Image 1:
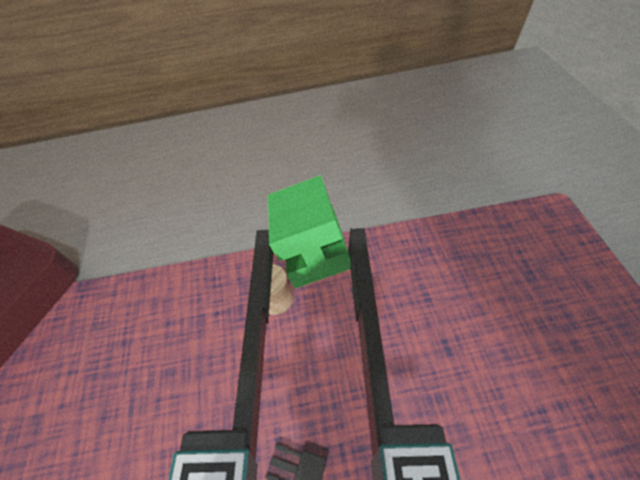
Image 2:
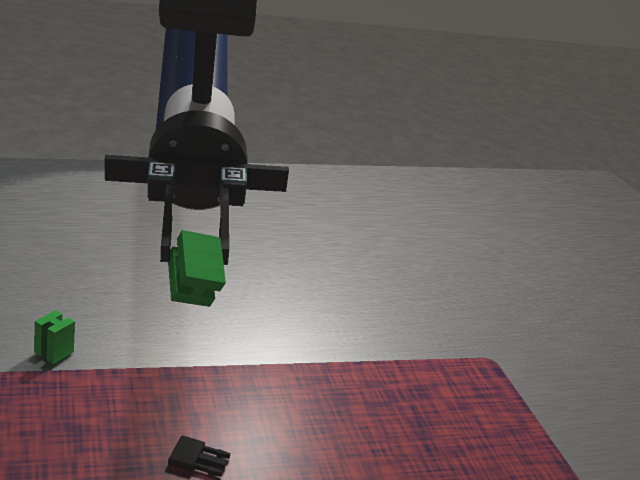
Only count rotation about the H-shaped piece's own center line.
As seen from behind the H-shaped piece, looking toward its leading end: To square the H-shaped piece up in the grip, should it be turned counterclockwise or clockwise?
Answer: Clockwise
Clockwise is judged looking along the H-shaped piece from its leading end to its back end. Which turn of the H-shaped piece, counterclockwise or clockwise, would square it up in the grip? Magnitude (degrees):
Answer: Counterclockwise, 19°
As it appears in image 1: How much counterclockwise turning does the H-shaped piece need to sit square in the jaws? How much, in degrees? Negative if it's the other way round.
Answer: -19
